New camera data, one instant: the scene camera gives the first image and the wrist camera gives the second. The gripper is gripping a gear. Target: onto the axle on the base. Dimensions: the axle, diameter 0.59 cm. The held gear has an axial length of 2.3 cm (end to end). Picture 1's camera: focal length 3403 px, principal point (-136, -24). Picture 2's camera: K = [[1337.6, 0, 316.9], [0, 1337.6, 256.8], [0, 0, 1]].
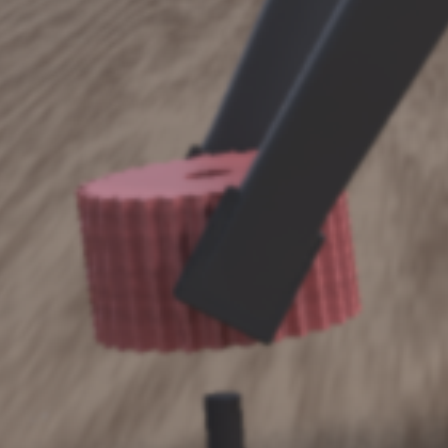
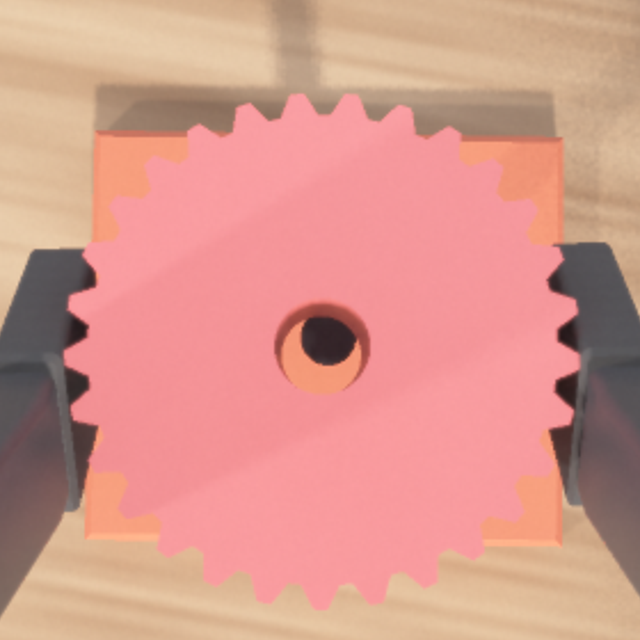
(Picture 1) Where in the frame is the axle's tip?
(222, 395)

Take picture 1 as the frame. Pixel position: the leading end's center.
(227, 323)

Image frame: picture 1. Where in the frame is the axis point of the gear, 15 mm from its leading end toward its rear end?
(215, 226)

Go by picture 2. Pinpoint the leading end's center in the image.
(321, 355)

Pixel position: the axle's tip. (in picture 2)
(328, 337)

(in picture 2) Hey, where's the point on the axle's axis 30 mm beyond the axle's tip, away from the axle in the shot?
(330, 338)

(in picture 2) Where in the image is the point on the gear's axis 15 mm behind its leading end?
(322, 349)

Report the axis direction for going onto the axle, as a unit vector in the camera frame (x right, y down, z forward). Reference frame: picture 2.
[0.00, 0.06, 1.00]

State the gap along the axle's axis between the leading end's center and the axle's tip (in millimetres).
11.3 mm

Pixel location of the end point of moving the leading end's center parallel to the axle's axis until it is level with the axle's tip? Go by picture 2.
(321, 354)

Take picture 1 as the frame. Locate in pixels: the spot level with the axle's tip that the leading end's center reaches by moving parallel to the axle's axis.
(233, 395)

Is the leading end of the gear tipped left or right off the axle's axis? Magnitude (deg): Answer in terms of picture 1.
Right, 3 degrees

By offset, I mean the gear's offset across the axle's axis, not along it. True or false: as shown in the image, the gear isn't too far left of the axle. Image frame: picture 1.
True

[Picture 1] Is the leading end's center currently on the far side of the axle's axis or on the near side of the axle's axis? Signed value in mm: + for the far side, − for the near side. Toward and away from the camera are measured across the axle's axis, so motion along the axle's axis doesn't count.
-0.6

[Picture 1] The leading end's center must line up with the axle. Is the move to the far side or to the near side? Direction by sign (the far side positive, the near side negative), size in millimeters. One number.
0.6
